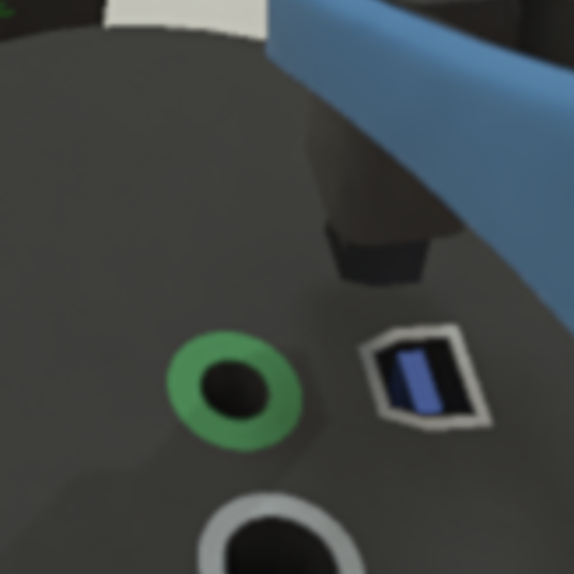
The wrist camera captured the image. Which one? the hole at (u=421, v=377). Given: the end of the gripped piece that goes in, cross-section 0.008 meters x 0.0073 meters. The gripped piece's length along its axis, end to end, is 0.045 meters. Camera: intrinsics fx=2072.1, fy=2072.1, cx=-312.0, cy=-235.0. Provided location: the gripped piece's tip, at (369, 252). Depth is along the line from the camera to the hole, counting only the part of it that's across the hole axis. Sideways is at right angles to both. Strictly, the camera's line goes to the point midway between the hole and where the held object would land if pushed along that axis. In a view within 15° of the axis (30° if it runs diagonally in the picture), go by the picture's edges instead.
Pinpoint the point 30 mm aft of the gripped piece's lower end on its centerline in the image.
(411, 57)

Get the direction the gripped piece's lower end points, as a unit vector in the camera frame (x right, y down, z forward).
[0.10, 0.72, 0.68]

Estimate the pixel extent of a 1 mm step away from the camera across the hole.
8.8

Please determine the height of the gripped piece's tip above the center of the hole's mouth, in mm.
7.6 mm

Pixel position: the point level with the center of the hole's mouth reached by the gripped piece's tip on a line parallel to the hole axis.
(356, 296)

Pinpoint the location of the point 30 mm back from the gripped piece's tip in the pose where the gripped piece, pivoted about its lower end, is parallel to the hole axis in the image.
(426, 53)

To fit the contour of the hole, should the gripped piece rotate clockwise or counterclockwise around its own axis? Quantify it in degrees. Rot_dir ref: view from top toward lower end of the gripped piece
clockwise, 0.5°

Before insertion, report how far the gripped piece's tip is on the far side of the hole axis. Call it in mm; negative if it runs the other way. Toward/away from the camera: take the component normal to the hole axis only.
6.2

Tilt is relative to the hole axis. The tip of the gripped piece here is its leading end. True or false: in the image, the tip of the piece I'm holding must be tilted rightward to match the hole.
False
